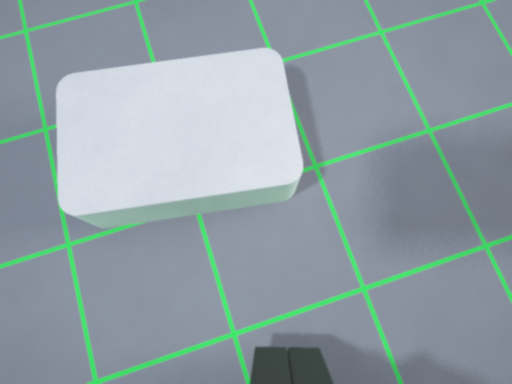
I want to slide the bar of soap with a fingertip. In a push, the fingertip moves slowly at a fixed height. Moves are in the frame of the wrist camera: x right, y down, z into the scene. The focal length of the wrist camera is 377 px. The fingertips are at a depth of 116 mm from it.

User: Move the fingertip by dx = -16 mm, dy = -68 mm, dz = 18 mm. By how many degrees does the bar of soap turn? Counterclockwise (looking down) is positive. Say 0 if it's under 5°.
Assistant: 19
